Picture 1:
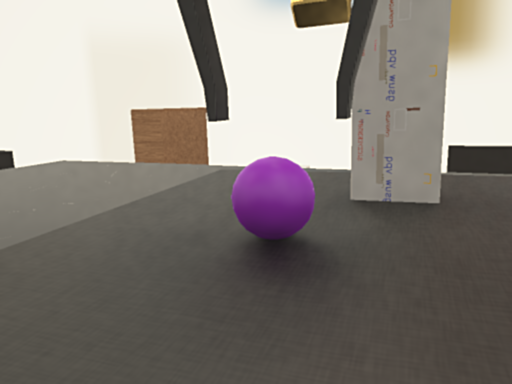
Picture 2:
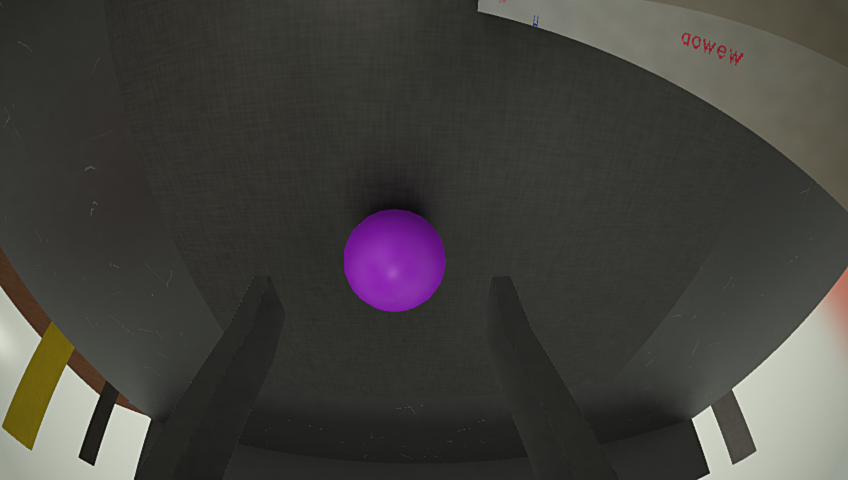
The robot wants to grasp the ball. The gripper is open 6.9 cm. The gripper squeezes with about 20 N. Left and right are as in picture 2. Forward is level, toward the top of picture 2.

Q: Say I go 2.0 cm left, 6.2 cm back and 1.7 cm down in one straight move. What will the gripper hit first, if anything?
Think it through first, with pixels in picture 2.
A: Path of the gripper's tip: [380, 299] to [354, 352]
Height above the table: 6.4 cm to 4.7 cm
Nothing is in the way.
Answer: Nothing
